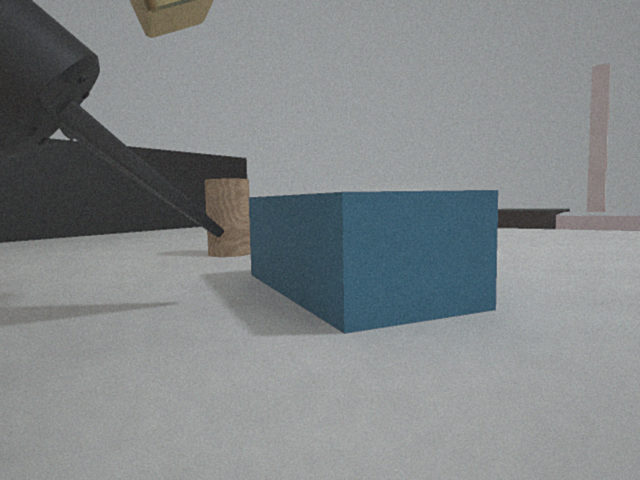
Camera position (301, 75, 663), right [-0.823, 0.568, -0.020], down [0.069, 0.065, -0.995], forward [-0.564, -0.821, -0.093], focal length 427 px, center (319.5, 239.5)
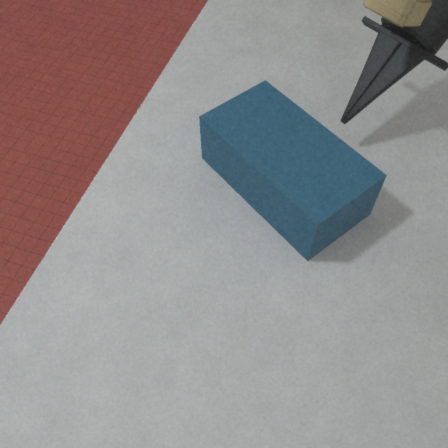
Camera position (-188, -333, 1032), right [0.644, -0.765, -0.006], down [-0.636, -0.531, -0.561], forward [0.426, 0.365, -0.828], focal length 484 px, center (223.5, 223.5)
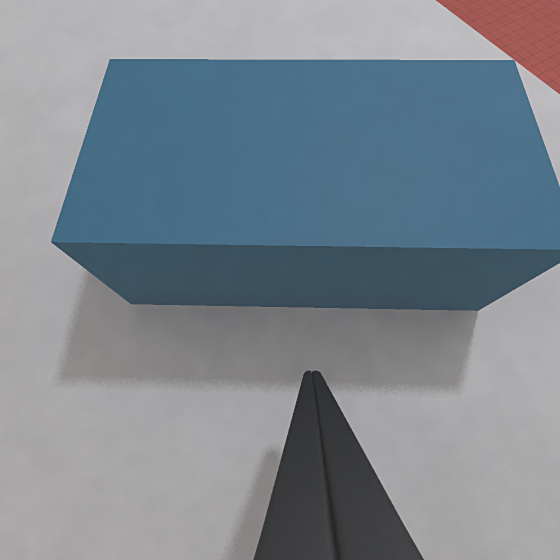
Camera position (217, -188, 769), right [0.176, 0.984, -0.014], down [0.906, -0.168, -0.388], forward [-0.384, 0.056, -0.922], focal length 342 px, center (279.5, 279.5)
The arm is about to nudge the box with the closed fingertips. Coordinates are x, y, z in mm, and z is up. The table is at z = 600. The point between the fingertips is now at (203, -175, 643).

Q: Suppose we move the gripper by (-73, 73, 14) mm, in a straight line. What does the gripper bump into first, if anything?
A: The box
